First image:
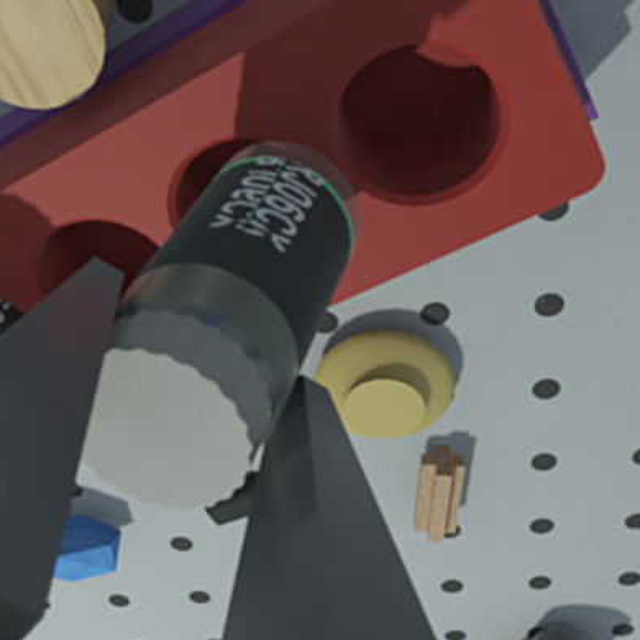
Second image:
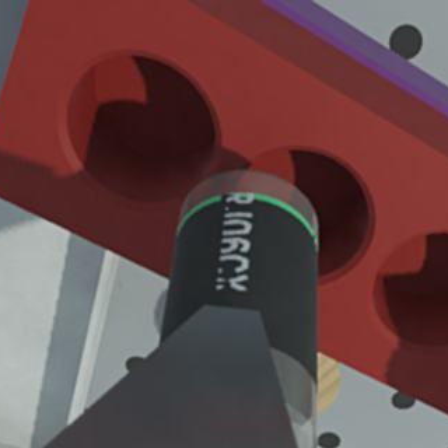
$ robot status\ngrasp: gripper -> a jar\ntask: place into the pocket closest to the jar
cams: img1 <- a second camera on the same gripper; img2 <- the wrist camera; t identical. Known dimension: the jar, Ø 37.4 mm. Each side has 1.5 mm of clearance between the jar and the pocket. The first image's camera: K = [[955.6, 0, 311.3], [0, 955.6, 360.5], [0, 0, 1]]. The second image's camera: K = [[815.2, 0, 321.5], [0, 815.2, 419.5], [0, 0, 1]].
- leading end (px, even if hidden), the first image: (288, 210)
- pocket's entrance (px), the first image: (250, 212)
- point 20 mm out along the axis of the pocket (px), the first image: (243, 254)
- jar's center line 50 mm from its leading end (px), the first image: (223, 317)
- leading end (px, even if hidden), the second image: (249, 224)
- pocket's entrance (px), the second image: (298, 221)
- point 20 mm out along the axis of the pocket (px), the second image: (295, 254)
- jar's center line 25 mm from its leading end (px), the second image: (244, 287)
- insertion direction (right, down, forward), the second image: [0.03, -0.64, 0.77]
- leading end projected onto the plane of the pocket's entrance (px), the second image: (253, 203)
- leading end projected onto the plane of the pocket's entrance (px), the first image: (291, 184)
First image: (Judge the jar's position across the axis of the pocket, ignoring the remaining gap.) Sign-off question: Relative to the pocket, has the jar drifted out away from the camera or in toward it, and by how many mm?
In toward the camera, 10.2 mm
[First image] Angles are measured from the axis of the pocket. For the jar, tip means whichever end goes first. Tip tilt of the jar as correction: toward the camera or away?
As correction, the tip should be tilted 3° toward the camera.
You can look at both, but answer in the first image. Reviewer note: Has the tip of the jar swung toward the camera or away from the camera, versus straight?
The tip has swung 3° away from the camera.
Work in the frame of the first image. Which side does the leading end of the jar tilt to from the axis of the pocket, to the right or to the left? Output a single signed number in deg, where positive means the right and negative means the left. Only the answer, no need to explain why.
12
